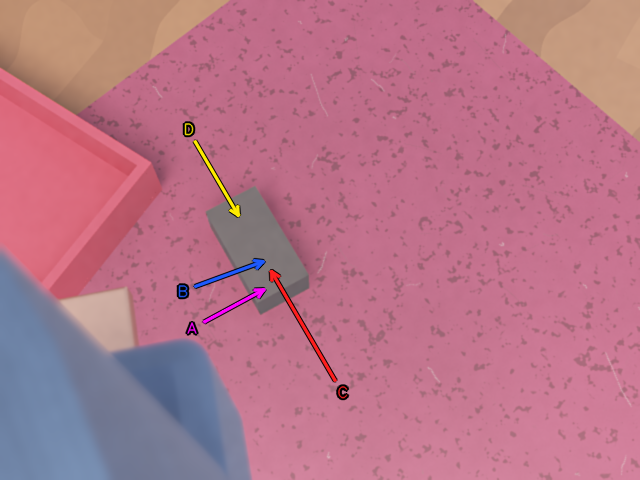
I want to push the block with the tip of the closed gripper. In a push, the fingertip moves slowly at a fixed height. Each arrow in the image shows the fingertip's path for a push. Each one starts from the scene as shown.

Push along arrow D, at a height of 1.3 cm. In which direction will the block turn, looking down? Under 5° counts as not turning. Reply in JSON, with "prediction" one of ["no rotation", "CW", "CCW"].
{"prediction": "no rotation"}

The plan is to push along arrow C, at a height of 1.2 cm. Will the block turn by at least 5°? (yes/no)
no
